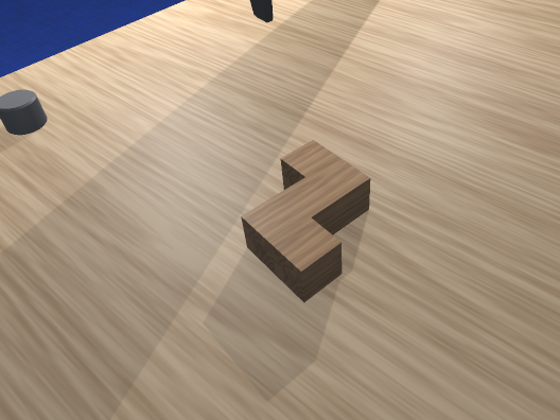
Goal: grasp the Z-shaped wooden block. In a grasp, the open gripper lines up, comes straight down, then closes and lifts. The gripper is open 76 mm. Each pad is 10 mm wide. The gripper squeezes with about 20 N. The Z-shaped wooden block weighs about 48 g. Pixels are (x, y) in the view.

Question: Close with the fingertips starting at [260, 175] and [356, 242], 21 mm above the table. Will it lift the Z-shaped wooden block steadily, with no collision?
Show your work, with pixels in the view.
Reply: Way in: clear.
The fingers overlap it by 5 mm from their tips.
Width at the pads: 26 mm
Once gripped, the pads press on it head-on.
Weight: about 48 g
Center of mass: [309, 212], 3 mm horizontally from the middle of where it's gripped
The pads can hold that.
Answer: Yes
